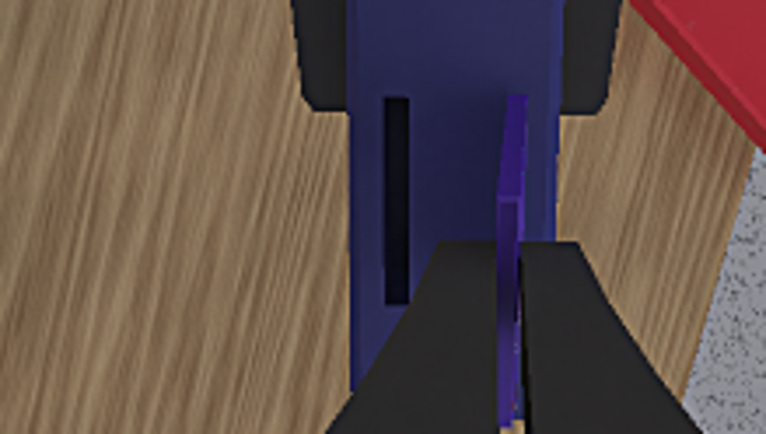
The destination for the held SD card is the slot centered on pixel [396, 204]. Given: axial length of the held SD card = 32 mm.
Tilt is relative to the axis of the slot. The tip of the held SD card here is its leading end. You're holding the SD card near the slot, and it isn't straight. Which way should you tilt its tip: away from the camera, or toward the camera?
away
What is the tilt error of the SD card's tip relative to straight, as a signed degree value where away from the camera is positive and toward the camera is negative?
-3°
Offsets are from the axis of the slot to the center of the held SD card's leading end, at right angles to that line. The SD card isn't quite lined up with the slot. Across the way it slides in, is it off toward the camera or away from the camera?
toward
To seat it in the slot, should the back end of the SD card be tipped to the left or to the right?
right
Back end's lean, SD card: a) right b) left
b
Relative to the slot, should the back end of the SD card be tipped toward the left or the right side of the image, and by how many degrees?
Toward the right side, 2 degrees
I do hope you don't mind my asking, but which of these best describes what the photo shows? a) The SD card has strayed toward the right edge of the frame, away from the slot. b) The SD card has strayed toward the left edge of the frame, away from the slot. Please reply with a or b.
a
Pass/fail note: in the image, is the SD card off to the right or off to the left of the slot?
Off to the right
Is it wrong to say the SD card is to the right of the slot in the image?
No
